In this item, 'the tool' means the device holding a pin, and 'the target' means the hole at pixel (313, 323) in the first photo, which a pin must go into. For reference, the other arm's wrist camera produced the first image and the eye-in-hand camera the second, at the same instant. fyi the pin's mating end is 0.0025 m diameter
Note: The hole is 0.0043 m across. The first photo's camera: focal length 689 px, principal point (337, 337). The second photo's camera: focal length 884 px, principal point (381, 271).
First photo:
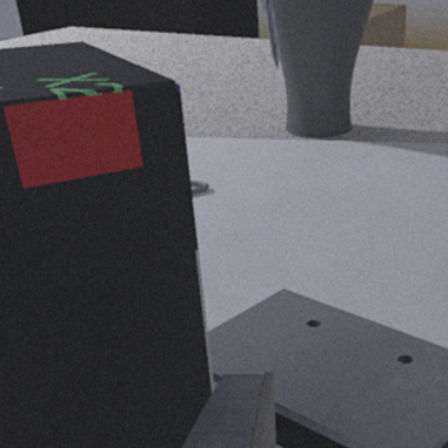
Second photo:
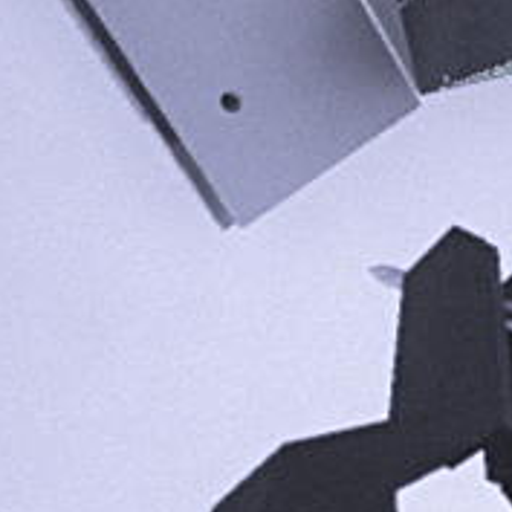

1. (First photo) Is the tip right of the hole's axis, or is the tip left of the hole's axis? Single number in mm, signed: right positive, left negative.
-8

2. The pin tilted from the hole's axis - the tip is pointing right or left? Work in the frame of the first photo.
Right

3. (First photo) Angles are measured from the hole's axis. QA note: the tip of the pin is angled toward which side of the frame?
Right

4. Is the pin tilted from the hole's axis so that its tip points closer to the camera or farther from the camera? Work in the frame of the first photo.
Closer

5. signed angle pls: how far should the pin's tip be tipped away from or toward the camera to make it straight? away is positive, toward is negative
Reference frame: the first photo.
+7°

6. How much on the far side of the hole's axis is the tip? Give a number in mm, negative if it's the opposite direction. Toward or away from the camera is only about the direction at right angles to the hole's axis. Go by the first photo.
31

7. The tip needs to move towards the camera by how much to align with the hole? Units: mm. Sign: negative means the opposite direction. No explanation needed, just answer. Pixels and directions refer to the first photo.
31
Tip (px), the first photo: (277, 68)
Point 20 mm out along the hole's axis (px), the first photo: (312, 261)
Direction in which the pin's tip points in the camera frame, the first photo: [0.11, 0.90, 0.42]
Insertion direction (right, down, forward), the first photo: [0.00, 0.85, 0.53]
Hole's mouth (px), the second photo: (231, 101)
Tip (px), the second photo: (369, 269)
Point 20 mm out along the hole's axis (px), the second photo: (262, 82)
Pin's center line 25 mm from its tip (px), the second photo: (485, 307)
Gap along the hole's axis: 65 mm
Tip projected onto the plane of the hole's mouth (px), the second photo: (229, 267)
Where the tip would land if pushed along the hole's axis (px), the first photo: (286, 276)
